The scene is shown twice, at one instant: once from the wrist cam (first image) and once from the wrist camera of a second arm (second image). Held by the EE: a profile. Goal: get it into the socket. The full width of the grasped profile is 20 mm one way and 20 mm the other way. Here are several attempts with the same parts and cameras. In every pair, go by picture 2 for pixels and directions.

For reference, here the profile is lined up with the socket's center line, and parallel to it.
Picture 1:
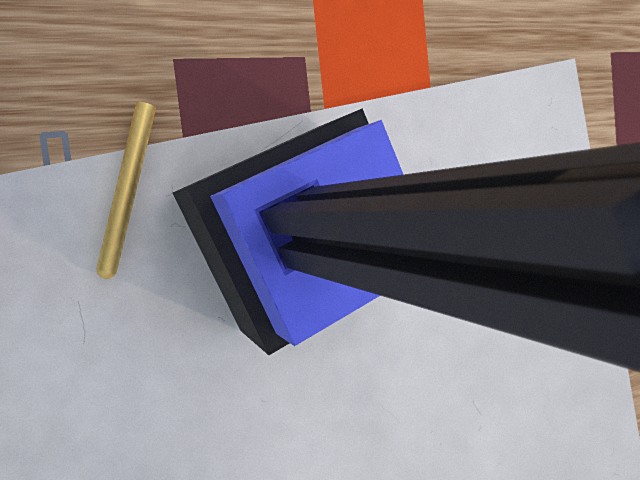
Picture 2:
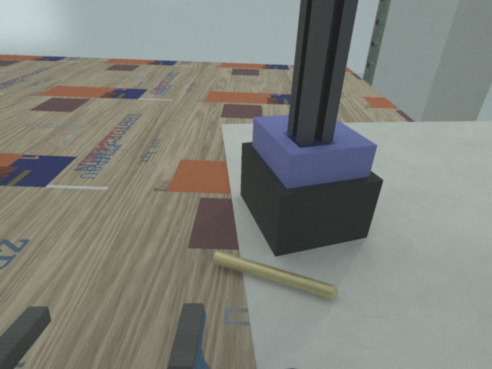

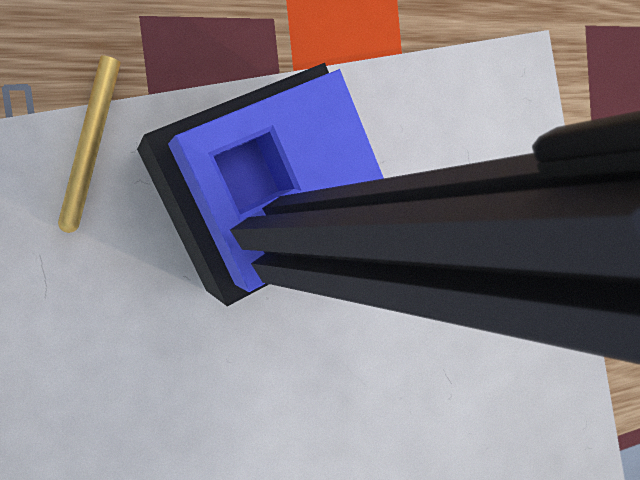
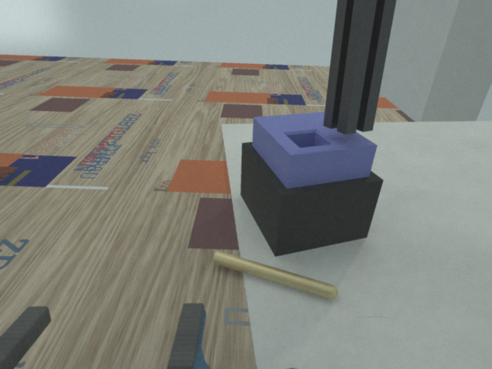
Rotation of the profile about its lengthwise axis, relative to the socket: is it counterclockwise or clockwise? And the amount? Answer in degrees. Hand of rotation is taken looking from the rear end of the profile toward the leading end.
counterclockwise, 7°
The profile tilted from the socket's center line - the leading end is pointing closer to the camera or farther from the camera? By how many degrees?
closer, 5°
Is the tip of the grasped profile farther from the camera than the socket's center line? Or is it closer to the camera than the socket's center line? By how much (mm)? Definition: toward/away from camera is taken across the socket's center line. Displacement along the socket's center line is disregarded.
farther, 6.3 mm
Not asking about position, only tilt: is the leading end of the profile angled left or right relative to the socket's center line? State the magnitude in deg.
right, 3°
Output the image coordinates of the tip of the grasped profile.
(347, 128)
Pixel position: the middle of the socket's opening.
(309, 137)

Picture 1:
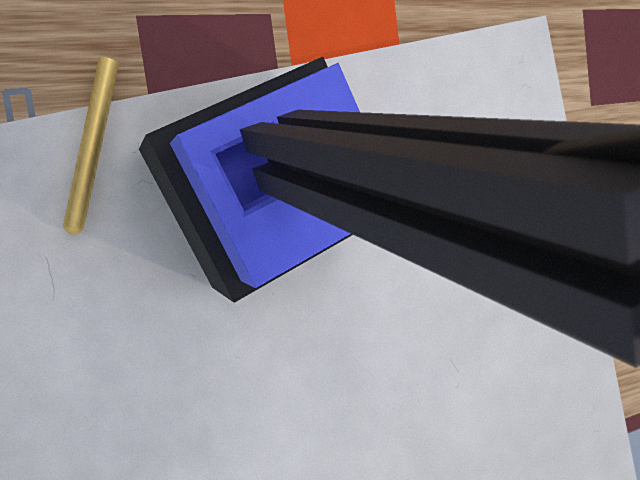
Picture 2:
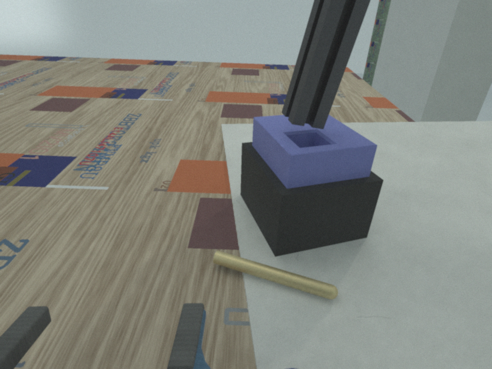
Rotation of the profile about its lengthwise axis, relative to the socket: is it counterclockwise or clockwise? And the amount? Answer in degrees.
clockwise, 6°
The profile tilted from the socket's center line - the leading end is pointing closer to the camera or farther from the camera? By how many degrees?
closer, 4°
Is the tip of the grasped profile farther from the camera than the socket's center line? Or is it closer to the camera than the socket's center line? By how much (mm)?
farther, 3.8 mm
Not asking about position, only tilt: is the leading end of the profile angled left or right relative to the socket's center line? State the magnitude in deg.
left, 11°
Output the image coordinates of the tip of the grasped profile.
(301, 120)
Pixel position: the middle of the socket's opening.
(309, 137)
